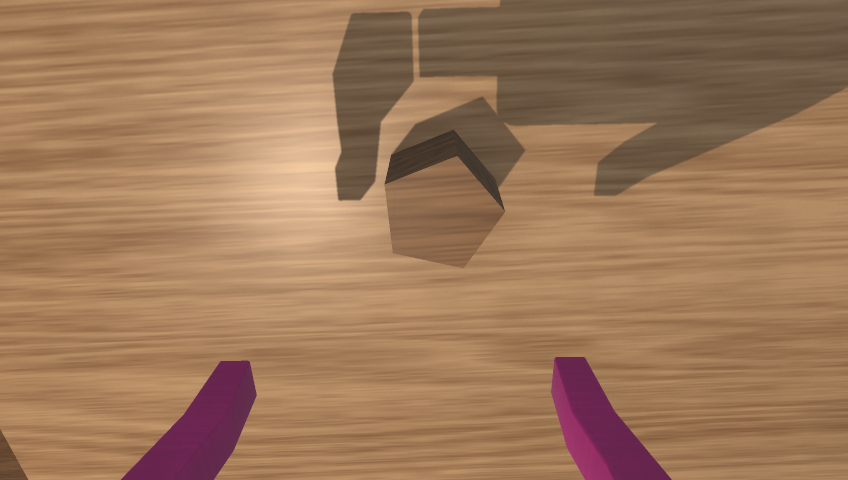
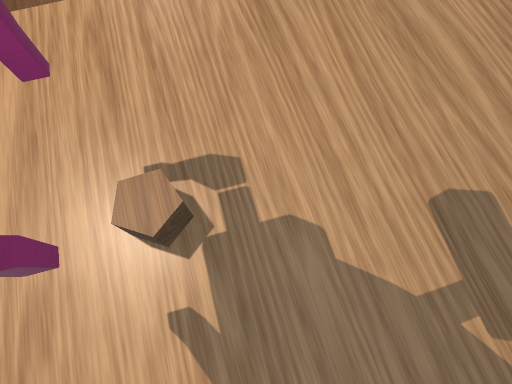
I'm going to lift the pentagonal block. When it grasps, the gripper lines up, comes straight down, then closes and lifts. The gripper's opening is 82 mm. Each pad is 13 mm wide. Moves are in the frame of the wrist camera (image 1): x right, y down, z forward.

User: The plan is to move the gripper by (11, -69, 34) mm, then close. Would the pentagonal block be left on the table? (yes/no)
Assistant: yes
